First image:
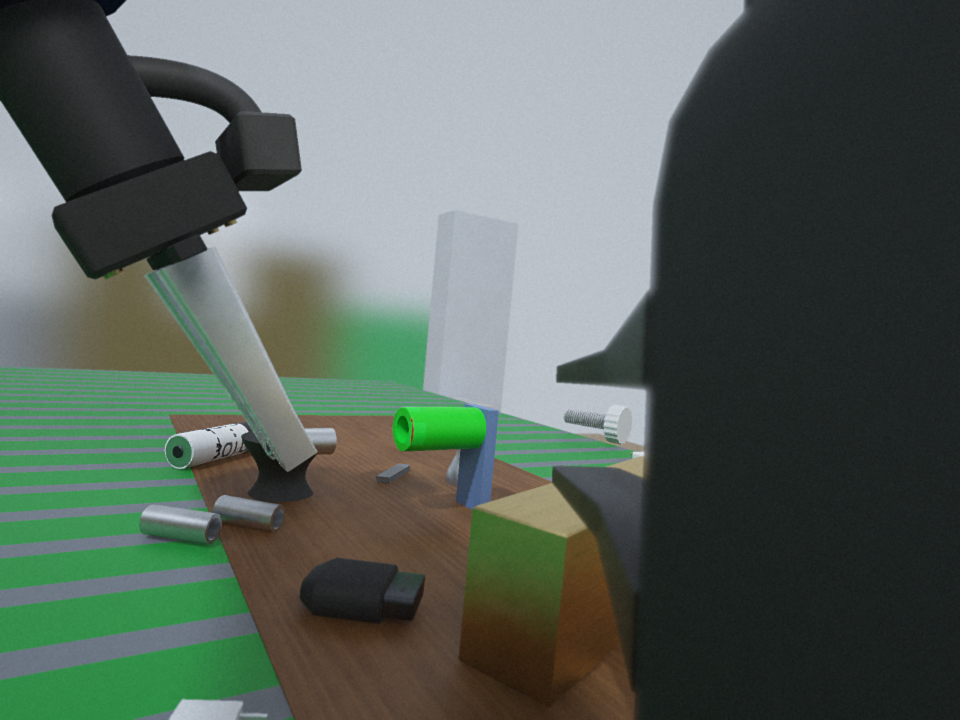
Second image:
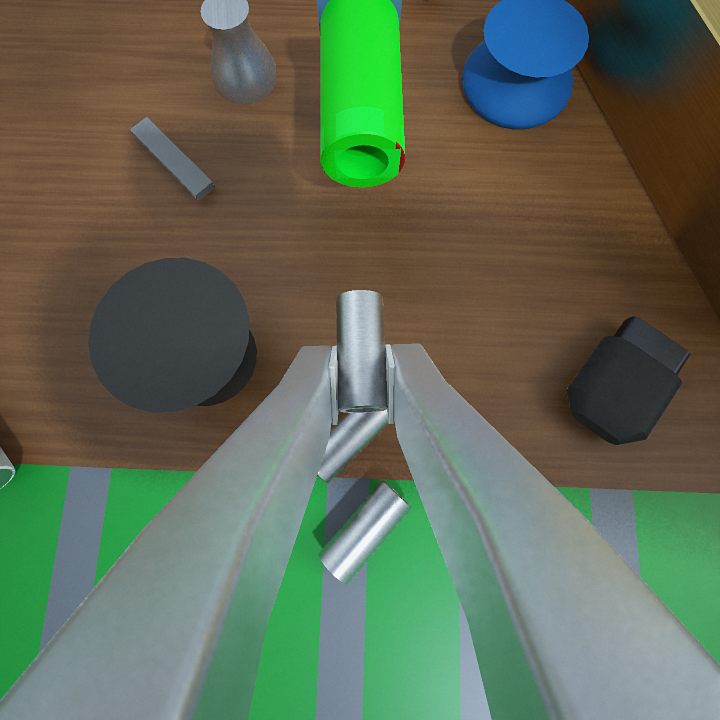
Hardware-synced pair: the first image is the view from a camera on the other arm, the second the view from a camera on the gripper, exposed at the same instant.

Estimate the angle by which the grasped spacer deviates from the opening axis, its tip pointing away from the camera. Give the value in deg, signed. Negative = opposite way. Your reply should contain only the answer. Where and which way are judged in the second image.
1
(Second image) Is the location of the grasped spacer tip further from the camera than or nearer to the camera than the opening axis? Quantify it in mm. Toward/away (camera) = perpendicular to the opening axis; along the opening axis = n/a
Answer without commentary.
5.4 mm further
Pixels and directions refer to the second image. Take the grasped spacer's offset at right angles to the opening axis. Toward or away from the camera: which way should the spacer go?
Toward the camera
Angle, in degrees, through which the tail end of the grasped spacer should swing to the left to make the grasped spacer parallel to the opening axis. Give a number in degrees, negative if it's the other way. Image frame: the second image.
1
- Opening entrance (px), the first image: [402, 429]
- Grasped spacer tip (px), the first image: [331, 441]
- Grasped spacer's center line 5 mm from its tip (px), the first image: [321, 441]
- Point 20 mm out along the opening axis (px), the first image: [365, 430]
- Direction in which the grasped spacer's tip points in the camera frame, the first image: [0.81, 0.06, 0.59]
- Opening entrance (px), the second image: [362, 163]
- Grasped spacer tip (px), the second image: [359, 298]
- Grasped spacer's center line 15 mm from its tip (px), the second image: [361, 354]
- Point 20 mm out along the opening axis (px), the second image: [364, 231]
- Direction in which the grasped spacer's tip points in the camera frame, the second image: [-0.03, -0.97, 0.22]
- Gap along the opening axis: 36.6 mm
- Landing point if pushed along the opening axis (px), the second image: [356, 175]
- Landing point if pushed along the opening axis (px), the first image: [399, 439]
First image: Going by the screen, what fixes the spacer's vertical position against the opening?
Bring it higher
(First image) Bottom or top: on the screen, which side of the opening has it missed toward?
bottom
